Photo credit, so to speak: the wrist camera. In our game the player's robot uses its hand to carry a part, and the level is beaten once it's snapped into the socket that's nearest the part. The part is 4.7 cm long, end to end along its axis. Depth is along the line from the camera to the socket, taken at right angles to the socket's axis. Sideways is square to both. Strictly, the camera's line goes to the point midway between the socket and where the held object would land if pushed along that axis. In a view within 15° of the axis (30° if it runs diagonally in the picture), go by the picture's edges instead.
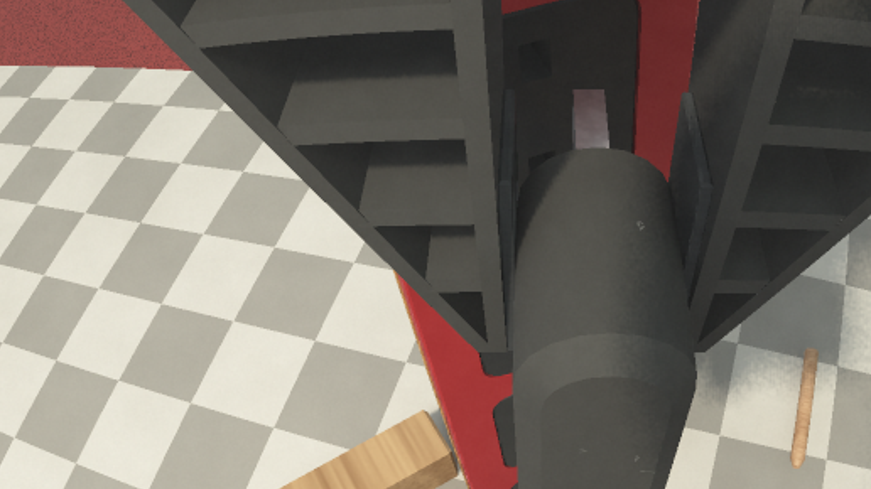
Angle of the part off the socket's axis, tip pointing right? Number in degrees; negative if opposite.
19
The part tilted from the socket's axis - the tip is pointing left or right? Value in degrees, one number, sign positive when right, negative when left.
19
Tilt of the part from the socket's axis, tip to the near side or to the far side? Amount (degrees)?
Far side, 11°
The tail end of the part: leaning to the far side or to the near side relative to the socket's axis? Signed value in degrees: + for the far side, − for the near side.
-11
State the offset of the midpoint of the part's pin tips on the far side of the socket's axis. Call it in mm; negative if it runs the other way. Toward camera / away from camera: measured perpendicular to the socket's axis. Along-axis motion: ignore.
1
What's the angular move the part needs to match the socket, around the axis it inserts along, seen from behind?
3 degrees counterclockwise
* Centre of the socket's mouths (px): (539, 118)
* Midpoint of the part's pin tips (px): (584, 166)
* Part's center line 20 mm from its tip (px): (590, 273)
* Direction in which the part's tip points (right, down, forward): [0.00, -0.84, 0.55]
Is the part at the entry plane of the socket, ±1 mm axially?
No
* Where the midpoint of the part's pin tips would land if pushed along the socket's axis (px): (554, 117)
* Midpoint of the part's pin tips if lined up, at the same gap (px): (569, 168)
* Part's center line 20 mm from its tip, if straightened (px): (646, 269)
